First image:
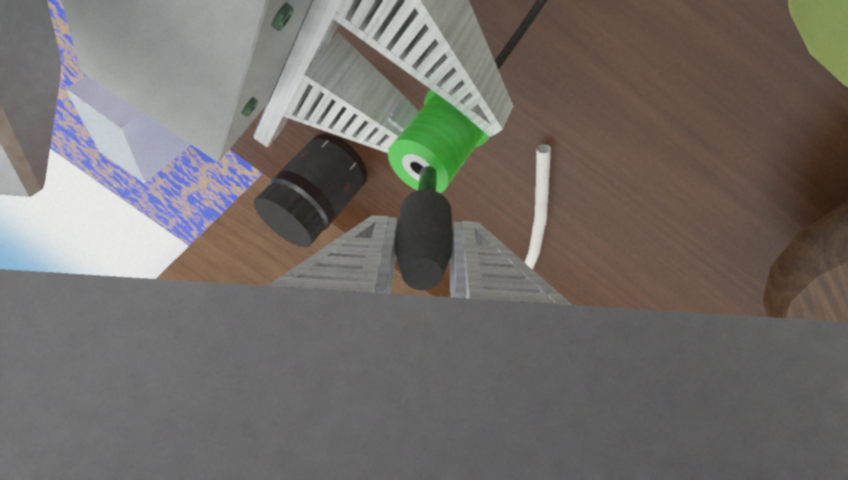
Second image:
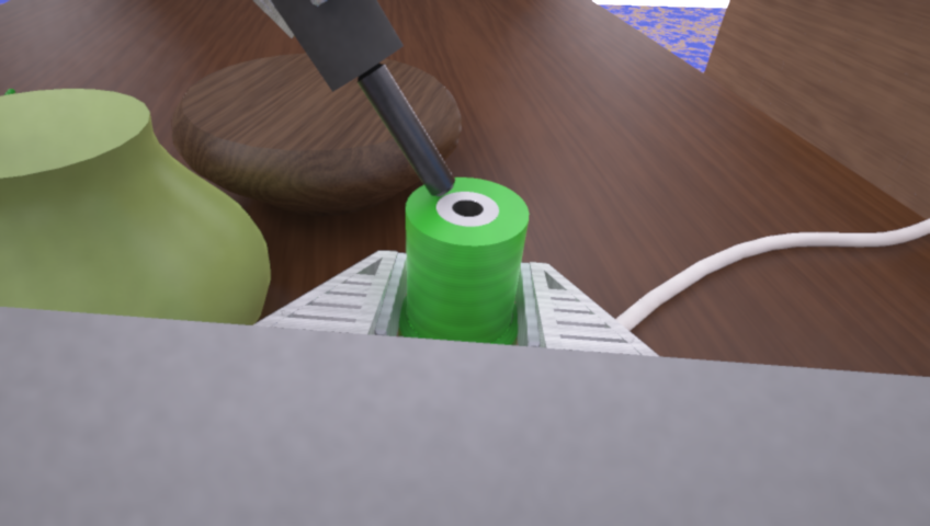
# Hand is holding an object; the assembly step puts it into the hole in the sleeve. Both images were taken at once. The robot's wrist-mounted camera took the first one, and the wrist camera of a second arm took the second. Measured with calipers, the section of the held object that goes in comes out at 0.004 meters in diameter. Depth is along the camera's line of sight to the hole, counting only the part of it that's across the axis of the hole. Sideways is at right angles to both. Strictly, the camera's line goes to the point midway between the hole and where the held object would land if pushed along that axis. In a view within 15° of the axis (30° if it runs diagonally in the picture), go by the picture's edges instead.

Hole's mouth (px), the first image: [417, 168]

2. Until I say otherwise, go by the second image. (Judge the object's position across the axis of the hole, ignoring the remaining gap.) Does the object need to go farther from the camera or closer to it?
Closer to the camera, by 2.2 mm.

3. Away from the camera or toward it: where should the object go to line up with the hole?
Toward it
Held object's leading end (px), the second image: [445, 190]
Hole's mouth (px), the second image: [467, 208]
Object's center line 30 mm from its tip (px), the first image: [423, 246]

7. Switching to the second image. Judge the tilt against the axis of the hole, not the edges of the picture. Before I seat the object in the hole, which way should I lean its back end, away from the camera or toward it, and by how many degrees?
Toward the camera, by 10 degrees.

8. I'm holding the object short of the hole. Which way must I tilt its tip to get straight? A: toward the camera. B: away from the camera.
B
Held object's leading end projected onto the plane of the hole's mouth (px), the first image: [430, 169]
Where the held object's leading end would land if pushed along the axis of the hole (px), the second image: [444, 198]
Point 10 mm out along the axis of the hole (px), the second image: [473, 139]
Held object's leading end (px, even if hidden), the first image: [428, 172]

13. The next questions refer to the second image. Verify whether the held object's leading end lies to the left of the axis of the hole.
Yes

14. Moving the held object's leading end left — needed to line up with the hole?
No
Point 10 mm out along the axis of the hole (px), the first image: [395, 196]
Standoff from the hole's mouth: 1.2 mm

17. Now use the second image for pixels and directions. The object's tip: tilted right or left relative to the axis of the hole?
Right

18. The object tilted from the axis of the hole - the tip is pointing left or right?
Right

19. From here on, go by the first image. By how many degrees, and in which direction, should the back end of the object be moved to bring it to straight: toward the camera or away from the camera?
33°, away from the camera

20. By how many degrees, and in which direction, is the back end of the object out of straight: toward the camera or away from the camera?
33°, toward the camera

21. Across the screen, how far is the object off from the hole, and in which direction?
2.7 mm to the right

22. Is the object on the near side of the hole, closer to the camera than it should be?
Yes

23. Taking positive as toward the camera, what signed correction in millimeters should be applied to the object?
-2.8 mm
